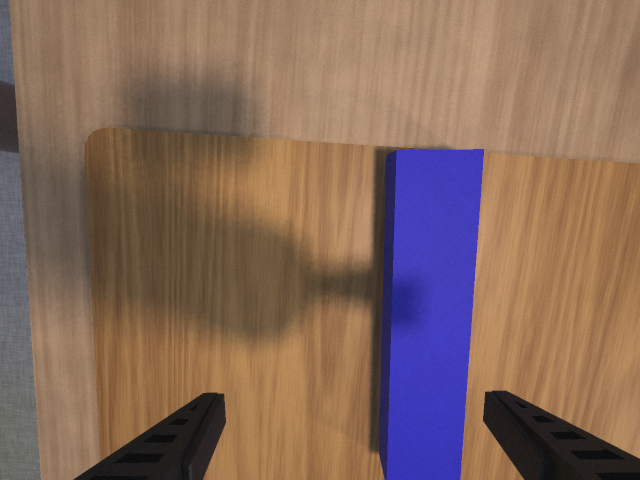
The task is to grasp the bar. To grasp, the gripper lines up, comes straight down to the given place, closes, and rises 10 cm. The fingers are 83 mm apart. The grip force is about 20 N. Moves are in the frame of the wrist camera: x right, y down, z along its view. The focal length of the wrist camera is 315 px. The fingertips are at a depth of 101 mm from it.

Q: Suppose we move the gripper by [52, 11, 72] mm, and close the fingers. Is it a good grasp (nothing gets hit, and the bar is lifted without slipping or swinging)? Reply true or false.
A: true

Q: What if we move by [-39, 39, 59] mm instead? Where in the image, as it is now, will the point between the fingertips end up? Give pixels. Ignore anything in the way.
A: [264, 422]
